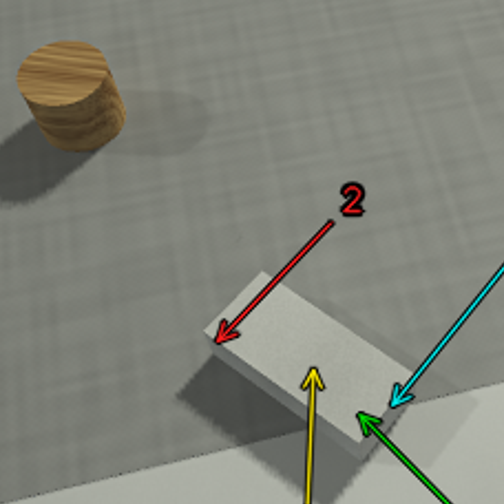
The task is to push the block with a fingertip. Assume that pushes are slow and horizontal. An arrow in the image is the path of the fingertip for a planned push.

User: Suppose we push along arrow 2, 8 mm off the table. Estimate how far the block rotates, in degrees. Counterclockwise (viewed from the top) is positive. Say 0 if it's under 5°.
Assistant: 47
